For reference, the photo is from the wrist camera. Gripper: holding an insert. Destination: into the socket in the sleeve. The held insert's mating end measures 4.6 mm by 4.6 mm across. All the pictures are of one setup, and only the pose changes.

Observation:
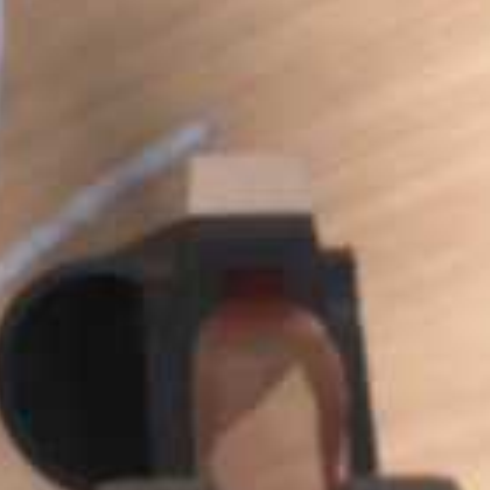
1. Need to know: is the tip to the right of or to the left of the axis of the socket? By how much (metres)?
0.0000 m

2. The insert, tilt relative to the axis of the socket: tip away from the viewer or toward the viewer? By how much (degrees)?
0.0 deg

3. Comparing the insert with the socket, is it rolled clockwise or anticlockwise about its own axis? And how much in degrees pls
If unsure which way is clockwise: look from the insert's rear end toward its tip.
0.0 deg
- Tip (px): x=254, y=298
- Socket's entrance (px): x=254, y=297
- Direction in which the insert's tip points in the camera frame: [0.00, -0.39, 0.92]

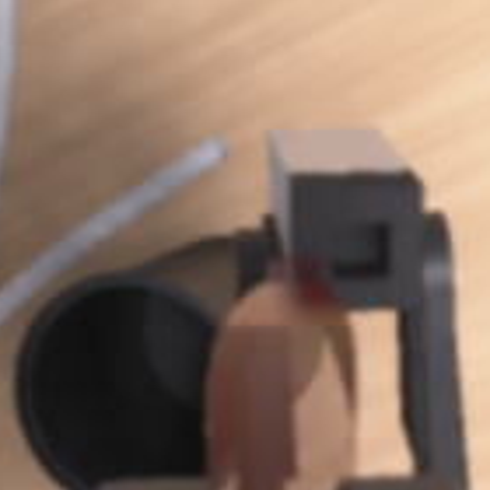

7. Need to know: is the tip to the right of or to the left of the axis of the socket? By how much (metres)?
Left, 0.0057 m

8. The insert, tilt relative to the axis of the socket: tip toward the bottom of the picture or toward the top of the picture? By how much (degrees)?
Up, 4.3 deg

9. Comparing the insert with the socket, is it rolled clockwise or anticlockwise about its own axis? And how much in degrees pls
0.0 deg
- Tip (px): x=296, y=280
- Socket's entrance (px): x=360, y=251
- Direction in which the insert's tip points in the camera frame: [0.07, -0.42, 0.90]

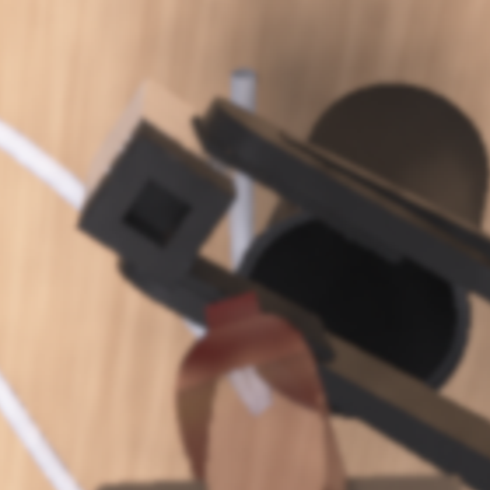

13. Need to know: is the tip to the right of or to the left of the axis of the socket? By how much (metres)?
Right, 0.0074 m

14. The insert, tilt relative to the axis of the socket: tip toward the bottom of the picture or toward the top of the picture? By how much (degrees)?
Down, 1.8 deg
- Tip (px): x=237, y=323
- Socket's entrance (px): x=156, y=214
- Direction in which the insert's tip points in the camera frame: [-0.03, -0.35, 0.94]

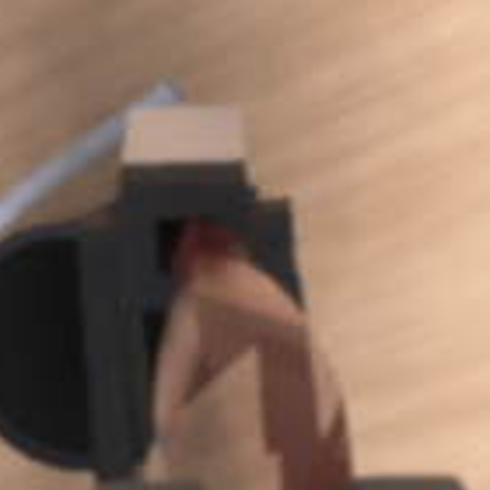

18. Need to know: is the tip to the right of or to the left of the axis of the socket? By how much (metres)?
Right, 0.0019 m

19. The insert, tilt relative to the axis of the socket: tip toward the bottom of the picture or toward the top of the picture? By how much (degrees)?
Up, 4.8 deg

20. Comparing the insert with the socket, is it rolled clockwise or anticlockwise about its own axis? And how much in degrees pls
Clockwise, 21.3 deg
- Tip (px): x=206, y=248
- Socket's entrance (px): x=184, y=246
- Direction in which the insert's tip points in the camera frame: [-0.08, -0.47, 0.88]

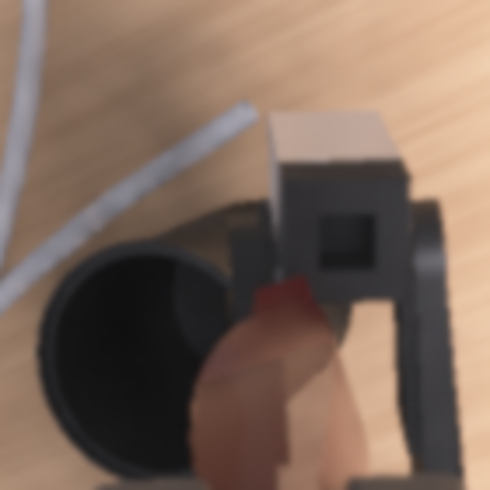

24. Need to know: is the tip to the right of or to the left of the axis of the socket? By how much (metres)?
Left, 0.0063 m

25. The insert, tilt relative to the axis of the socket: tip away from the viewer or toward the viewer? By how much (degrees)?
Away, 0.9 deg

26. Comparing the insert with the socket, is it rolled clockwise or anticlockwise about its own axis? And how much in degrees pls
Anticlockwise, 18.1 deg
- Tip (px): x=289, y=305
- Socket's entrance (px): x=346, y=242
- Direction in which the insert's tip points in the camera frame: [0.06, -0.38, 0.92]

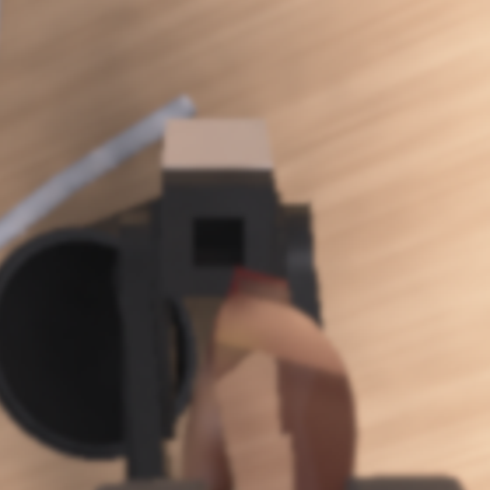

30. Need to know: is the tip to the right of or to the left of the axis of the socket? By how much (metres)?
Right, 0.0030 m

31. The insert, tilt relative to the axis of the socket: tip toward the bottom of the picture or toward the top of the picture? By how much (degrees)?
0.0 deg

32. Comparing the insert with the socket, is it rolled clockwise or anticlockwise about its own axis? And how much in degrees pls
Clockwise, 15.2 deg
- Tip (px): x=254, y=298
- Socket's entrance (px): x=218, y=242
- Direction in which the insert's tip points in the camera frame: [0.00, -0.39, 0.92]

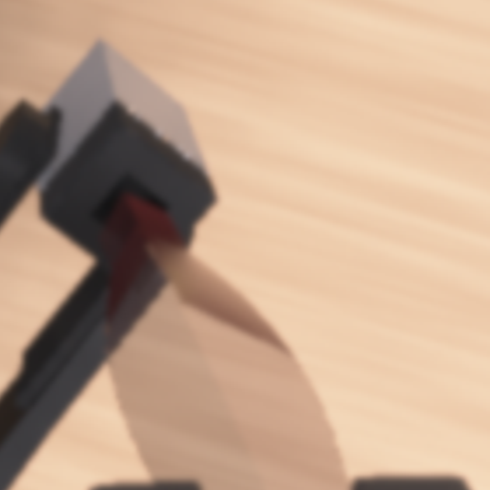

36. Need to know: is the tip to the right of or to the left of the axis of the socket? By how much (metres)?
0.0000 m

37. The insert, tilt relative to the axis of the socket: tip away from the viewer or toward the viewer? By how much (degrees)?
Toward, 5.2 deg

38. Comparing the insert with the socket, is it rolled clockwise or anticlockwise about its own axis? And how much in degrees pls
Anticlockwise, 10.3 deg
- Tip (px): x=133, y=225
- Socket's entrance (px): x=130, y=210
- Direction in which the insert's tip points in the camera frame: [-0.21, -0.50, 0.84]

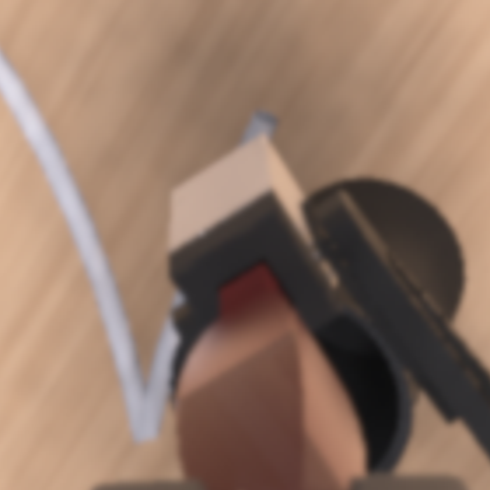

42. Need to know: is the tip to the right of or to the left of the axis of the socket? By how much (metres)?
0.0000 m

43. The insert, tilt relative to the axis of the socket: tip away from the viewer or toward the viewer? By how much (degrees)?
Toward, 0.1 deg

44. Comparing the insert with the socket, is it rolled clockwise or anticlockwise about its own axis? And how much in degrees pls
0.0 deg
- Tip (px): x=255, y=297
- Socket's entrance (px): x=255, y=295
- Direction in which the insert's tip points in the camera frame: [0.00, -0.39, 0.92]
